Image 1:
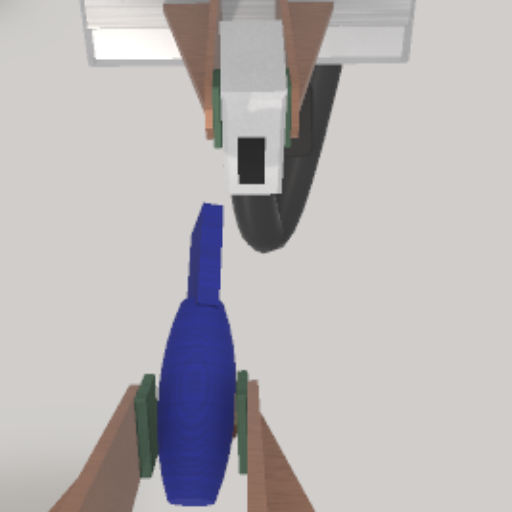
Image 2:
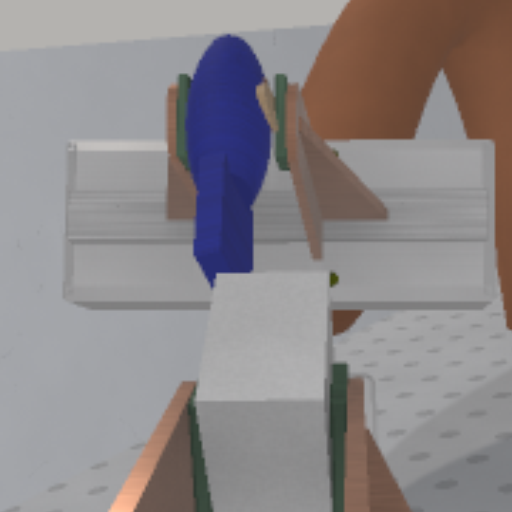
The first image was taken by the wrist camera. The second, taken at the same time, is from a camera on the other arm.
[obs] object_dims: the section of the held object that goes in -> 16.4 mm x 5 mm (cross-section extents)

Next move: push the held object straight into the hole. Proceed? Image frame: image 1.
Not yet. Swing the held object's back end 3° to the right and 9° toward the viewer, pivoting on its leading end. Roll it 14° anticlockwise, as seen from its back end. Shift the held object 11.8 mm to the right and 7.9 mm away from the viewer. Then slide it straight in.
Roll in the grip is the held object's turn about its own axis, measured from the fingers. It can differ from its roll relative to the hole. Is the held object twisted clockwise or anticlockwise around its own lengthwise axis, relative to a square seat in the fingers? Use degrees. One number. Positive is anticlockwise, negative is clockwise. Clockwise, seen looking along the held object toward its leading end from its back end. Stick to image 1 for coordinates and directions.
-15
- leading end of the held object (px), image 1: [206, 219]
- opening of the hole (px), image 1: [251, 161]
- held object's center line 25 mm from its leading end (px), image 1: [201, 313]
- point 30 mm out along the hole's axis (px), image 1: [254, 250]
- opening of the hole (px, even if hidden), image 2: [276, 344]
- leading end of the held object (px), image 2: [223, 282]
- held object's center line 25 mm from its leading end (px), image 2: [226, 189]
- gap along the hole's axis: 25.9 mm
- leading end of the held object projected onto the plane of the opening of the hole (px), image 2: [207, 383]
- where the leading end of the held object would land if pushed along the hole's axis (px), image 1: [207, 141]
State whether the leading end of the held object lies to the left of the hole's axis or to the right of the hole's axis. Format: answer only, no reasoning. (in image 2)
left
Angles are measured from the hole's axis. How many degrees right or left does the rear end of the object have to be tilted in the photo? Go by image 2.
5° right.
